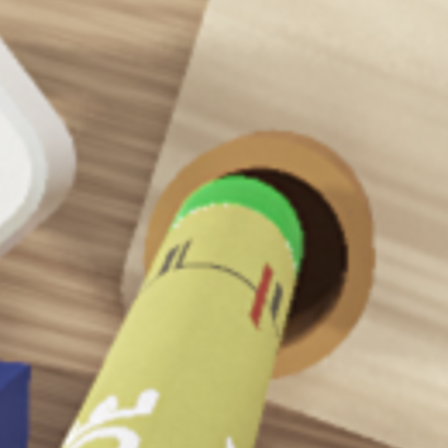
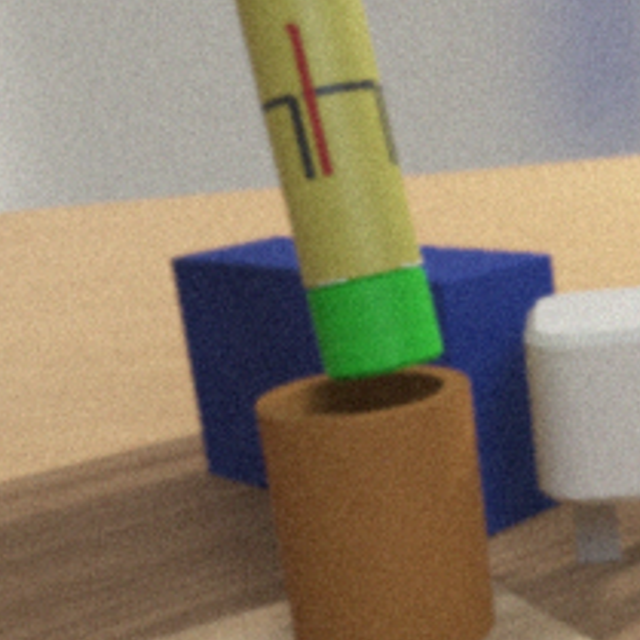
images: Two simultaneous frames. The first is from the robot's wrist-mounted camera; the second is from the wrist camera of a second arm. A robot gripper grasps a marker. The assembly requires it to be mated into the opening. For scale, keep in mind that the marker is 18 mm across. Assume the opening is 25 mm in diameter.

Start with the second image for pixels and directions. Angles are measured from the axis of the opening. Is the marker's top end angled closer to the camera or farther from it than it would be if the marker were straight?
It's angled farther from the camera.

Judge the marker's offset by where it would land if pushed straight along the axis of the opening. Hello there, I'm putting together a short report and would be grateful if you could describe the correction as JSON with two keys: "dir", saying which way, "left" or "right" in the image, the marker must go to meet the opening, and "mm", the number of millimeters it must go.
{"dir": "left", "mm": 3.9}

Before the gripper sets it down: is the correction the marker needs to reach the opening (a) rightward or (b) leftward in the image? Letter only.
b

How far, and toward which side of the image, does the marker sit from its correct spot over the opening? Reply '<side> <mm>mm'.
right 3.9mm

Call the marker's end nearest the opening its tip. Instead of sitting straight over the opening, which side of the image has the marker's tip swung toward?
Right

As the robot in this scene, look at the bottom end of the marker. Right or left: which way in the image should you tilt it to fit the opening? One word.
left

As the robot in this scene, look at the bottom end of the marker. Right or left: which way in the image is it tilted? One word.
right
